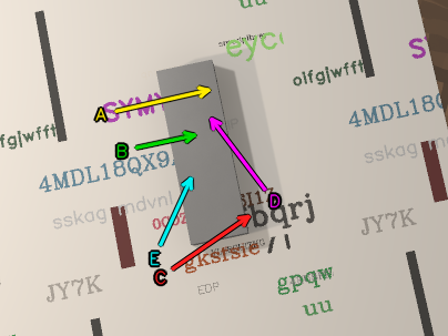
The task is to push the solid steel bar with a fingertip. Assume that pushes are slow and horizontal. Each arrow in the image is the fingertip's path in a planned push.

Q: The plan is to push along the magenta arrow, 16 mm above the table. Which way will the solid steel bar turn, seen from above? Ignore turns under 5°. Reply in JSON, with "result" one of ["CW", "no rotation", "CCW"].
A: {"result": "CCW"}
